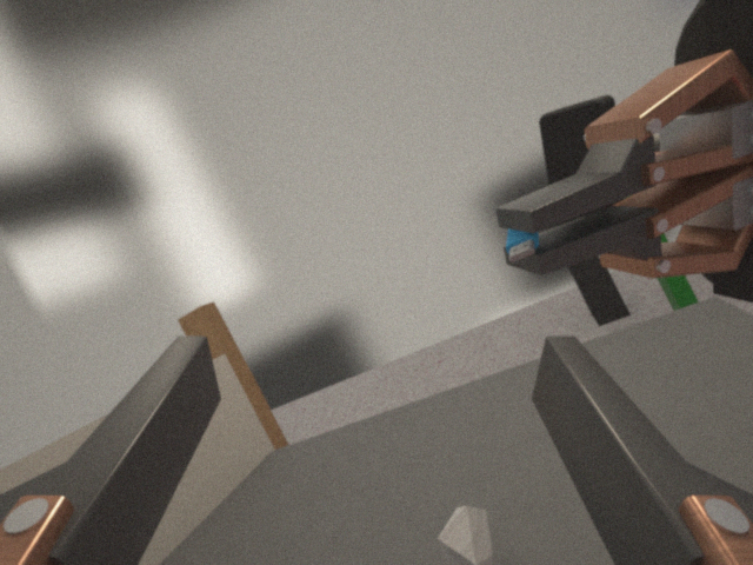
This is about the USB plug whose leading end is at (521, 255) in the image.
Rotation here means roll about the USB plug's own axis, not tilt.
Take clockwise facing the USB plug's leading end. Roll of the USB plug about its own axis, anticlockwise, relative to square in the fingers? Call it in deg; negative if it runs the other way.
+17
